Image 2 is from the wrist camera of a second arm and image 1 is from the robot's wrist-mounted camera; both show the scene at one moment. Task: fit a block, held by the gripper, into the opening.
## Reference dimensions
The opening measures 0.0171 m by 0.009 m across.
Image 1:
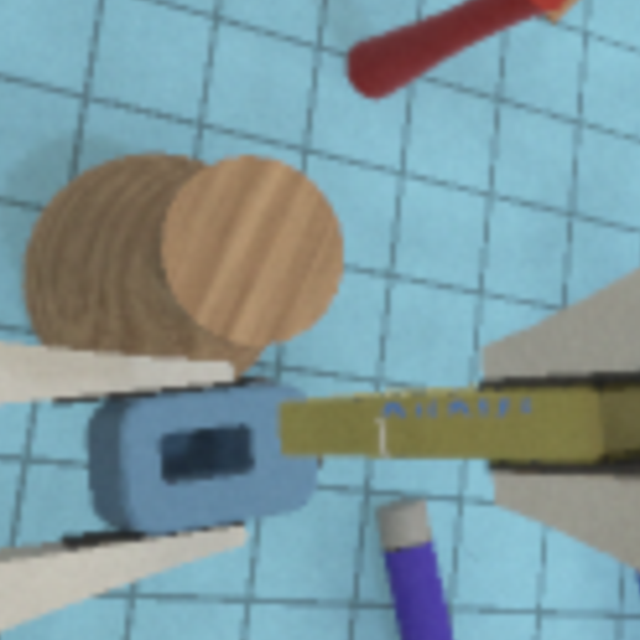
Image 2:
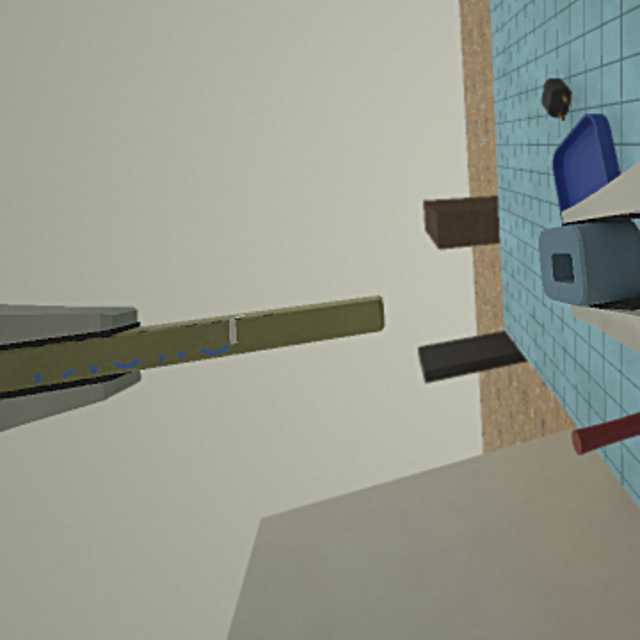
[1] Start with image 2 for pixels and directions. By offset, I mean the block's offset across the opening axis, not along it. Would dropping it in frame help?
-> No
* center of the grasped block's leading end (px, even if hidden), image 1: [326, 423]
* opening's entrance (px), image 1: [207, 453]
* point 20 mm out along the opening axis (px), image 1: [252, 455]
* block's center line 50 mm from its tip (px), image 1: [522, 419]
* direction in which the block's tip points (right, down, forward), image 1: [-0.58, 0.13, 0.80]
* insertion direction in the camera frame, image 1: [-0.57, 0.12, 0.81]
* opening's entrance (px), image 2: [562, 268]
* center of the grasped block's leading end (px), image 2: [384, 311]
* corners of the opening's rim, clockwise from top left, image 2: [551, 253], [571, 253], [574, 284], [553, 281]
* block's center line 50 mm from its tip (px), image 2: [139, 347]
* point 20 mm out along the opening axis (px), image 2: [498, 276]
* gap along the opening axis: 51.5 mm
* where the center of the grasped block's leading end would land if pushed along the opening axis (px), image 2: [565, 285]
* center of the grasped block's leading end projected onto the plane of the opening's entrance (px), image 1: [198, 424]
